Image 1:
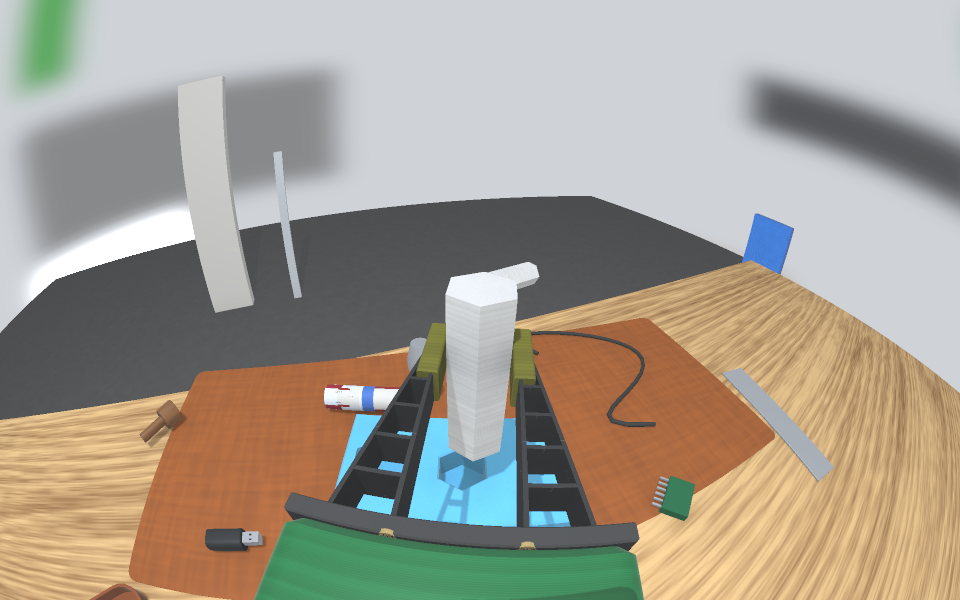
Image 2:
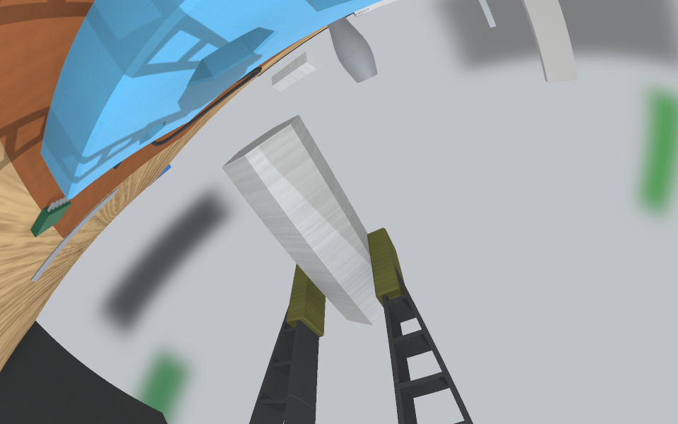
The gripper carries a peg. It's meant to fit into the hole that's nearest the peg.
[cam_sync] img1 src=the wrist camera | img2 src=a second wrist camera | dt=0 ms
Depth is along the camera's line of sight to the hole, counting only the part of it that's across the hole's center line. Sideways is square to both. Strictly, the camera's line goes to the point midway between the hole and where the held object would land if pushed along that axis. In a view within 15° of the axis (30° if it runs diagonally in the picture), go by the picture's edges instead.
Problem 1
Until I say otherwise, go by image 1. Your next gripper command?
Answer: Turn the peg 5.7° counterclockwise, as seen from its back end. Move the peg 7.4 mm left. Then slide it straight in.
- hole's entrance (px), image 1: [462, 467]
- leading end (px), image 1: [475, 438]
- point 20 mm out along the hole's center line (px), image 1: [462, 449]
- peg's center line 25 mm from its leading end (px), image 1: [476, 409]
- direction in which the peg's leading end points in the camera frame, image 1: [-0.04, 0.88, 0.47]
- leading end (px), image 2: [260, 139]
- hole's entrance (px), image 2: [232, 56]
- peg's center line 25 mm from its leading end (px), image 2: [297, 194]
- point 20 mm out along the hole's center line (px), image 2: [261, 104]
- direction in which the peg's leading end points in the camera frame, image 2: [-0.46, -0.75, -0.47]
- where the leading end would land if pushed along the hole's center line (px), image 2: [216, 69]
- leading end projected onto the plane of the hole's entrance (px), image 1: [473, 467]

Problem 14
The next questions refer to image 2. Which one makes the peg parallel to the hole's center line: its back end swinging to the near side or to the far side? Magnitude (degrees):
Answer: 0.0°

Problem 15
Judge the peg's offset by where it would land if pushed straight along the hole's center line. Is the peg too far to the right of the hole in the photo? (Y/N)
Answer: N

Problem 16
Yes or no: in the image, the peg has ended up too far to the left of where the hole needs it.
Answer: Yes
